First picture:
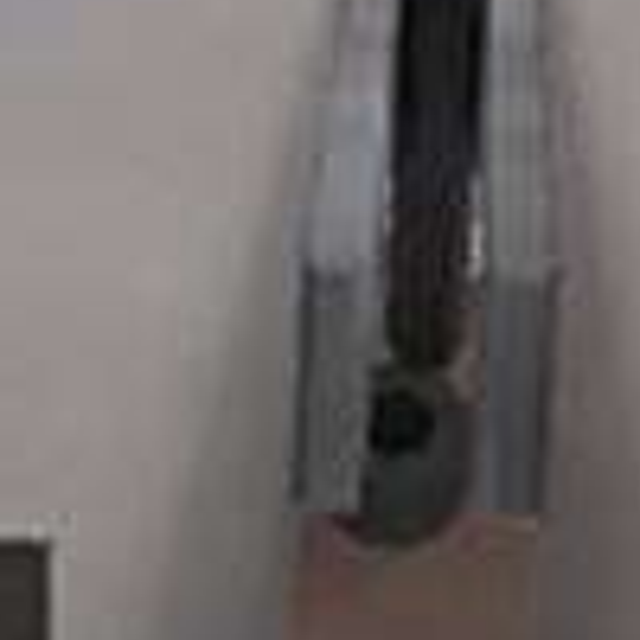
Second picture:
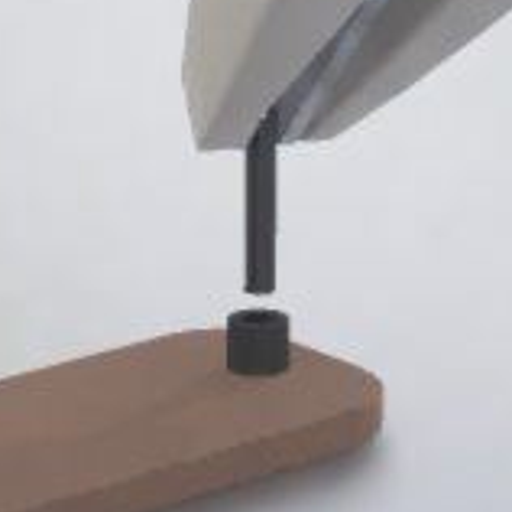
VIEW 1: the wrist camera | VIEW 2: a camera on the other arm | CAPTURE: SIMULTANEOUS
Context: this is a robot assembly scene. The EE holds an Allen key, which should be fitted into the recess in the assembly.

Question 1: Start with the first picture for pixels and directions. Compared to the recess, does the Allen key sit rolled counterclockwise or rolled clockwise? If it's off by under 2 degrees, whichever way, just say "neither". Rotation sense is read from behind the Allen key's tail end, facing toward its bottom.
Clockwise
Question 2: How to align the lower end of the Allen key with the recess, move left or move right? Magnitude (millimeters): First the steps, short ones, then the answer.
Bottom at (425, 344), recess at (395, 423)
Gap along the axis ≈ 2.0 mm
Pushed straight in, it lands at (424, 367)
Its miss has a component of 26.2 px right
Scale that way ≈ 21.09 px/mm
Offset = 26.2 / 21.09 = 1.2 mm
So: Left, 1.2 mm
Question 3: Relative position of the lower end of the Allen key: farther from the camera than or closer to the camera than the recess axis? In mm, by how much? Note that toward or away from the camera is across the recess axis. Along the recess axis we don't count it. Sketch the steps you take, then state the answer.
The first picture: bottom at (425, 344), recess at (395, 423)
The second picture: bottom at (259, 291), recess at (258, 318)
Let g be the gap along the axis, d the offset away from the first picture's camera, and s the offset to the right in the first picture
s ≈ 1.2 mm
In the first picture it looks 3.7 mm out along the axis: 0.51 g + 0.86 d - 0.01 s = 3.7
In the second picture it looks 3.0 mm out along the axis: 0.95 g + 0.3 d + 0.11 s = 3.0
Solving: g = 2.0 mm, d = 3.1 mm
So: Farther, 3.1 mm
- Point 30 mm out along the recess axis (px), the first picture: (410, 40)
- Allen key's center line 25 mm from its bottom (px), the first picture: (441, 25)
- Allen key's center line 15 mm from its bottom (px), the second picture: (261, 160)
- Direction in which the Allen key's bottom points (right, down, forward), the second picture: [0.02, 0.91, 0.42]
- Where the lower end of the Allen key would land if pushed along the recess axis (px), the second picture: (259, 308)
